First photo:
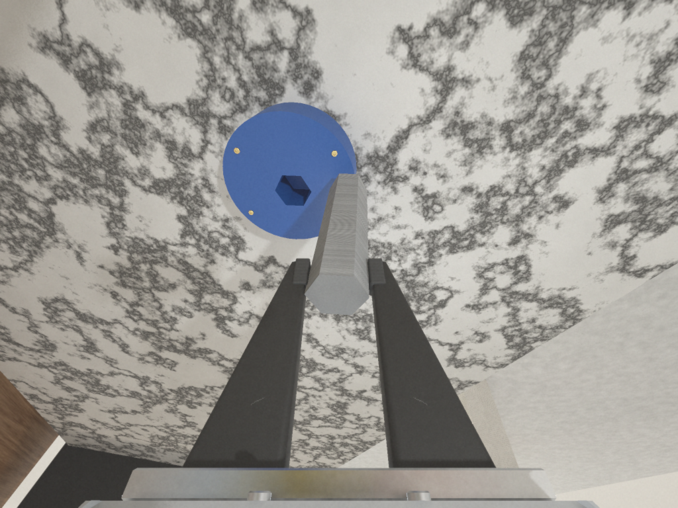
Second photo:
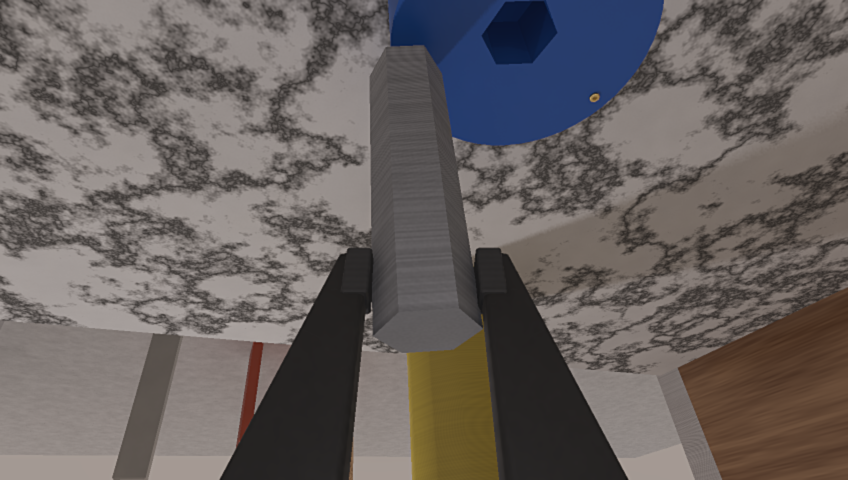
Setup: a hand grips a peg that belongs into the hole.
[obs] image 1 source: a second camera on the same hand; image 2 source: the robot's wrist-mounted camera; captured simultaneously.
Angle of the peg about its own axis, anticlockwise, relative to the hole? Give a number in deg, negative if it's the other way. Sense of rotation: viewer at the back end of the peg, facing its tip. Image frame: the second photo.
0
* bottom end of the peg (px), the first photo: (348, 189)
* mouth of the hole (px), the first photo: (293, 191)
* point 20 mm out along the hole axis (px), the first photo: (287, 203)
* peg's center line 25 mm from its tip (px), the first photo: (346, 206)
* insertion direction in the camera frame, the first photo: [0.07, -0.62, 0.78]
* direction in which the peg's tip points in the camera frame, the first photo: [0.08, -0.62, 0.78]
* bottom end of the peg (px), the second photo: (405, 75)
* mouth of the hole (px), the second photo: (519, 34)
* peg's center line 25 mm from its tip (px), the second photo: (409, 119)
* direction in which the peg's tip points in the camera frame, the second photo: [-0.08, -0.81, 0.58]
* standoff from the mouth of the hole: 10.8 mm
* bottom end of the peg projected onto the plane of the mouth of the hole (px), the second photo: (404, 57)
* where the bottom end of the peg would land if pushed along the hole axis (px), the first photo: (348, 183)
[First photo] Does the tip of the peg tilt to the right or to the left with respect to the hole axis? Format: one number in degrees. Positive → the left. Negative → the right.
0
